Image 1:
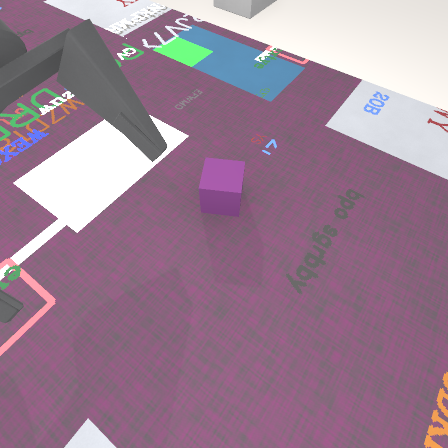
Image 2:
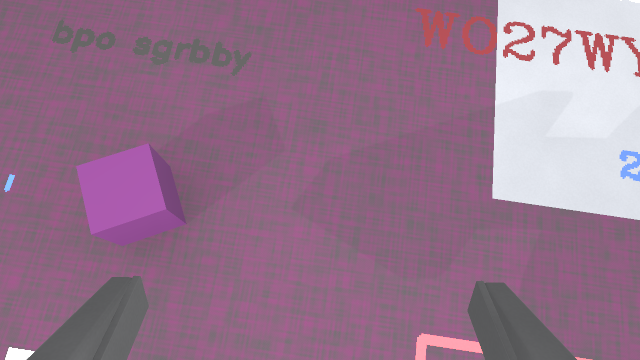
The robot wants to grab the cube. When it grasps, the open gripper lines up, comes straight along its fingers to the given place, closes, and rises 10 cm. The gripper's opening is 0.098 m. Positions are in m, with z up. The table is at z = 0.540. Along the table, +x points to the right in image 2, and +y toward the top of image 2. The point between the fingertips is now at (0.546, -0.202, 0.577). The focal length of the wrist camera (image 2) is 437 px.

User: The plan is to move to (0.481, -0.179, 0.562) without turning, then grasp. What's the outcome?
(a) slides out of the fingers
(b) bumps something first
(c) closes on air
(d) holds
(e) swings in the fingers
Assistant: a

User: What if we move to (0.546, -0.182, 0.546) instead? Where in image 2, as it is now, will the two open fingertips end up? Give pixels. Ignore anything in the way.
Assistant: (180, 243) and (437, 247)

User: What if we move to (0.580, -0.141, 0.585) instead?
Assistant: (266, 96) and (566, 103)
